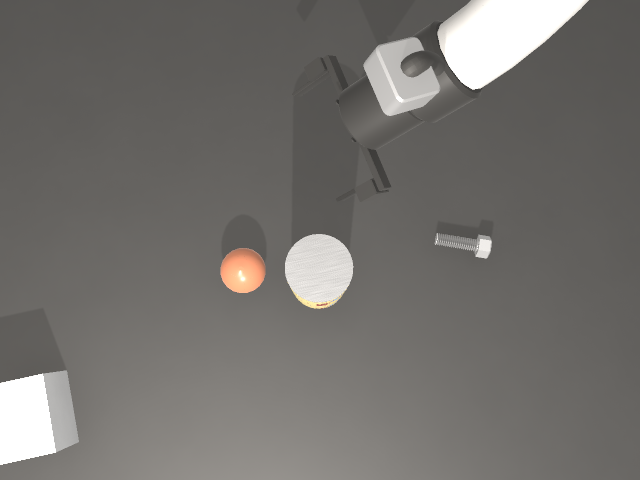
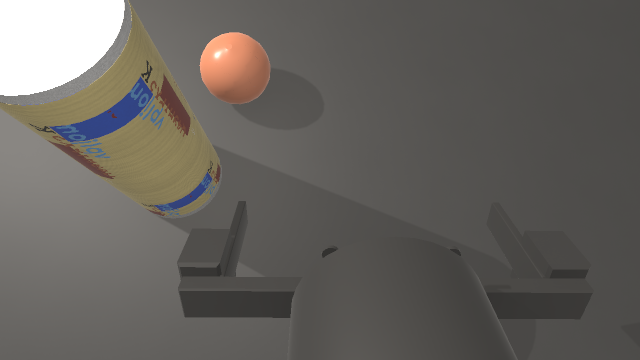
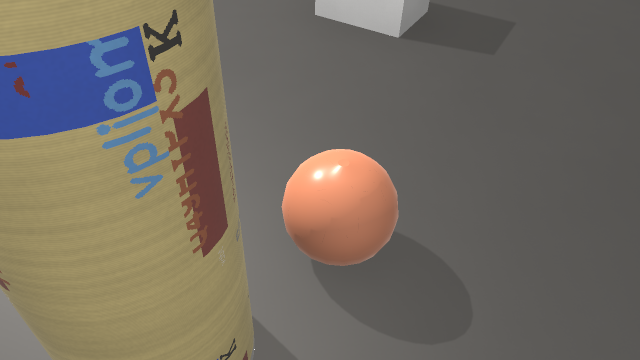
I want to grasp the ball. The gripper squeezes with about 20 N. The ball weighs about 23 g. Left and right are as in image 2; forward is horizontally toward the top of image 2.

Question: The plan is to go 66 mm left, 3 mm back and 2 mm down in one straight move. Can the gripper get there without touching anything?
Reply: Yes.
